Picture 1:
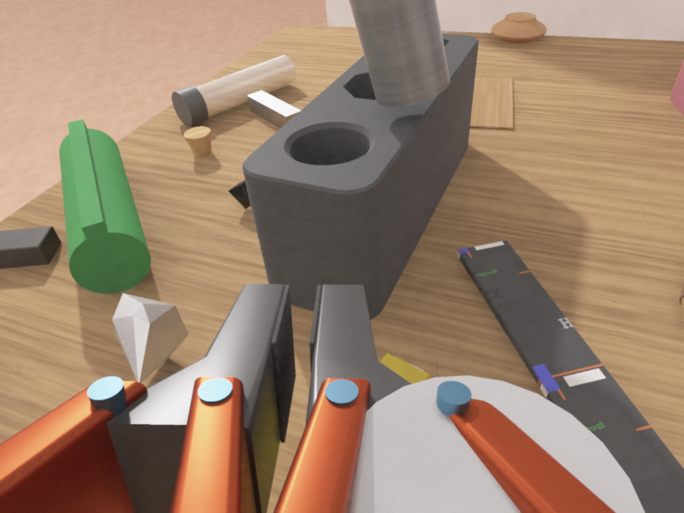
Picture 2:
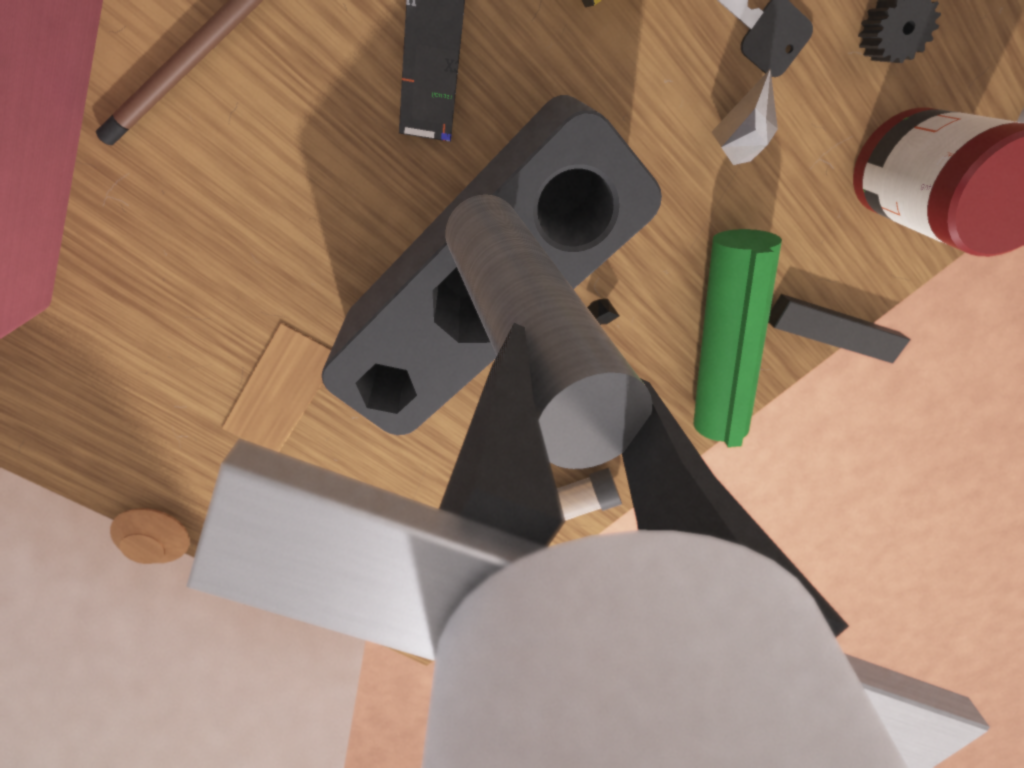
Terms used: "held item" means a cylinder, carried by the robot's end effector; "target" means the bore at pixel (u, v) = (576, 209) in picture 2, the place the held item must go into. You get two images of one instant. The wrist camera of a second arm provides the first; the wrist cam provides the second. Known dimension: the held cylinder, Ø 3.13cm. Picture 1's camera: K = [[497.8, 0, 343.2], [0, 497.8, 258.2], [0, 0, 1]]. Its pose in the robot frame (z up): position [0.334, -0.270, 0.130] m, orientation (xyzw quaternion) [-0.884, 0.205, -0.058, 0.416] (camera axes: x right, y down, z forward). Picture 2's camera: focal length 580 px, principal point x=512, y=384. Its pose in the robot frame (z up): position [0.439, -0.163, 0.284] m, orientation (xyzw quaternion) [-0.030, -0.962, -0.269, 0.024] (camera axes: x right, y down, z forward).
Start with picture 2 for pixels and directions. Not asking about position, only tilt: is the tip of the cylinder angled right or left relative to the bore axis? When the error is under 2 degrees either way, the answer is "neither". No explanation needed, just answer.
Left
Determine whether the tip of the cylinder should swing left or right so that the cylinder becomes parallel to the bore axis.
Right
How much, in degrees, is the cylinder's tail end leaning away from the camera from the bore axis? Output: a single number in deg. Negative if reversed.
+10
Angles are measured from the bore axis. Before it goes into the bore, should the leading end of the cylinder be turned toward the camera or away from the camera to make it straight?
away
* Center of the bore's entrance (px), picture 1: x=329, y=142
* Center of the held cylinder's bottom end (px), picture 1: x=412, y=89
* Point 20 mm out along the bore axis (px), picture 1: x=324, y=94
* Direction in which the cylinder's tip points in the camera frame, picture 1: [0.30, 0.74, 0.60]
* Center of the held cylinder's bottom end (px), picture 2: x=482, y=232
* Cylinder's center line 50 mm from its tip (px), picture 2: x=515, y=288
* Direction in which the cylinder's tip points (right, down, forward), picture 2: [-0.27, -0.59, 0.76]
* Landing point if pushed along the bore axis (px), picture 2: x=482, y=224
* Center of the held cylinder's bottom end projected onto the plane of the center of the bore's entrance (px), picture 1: x=411, y=115
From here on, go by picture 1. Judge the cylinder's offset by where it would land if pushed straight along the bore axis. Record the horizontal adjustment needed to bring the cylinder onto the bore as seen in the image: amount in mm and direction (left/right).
35 mm left
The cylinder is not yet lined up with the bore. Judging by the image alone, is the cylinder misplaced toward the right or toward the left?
Toward the right
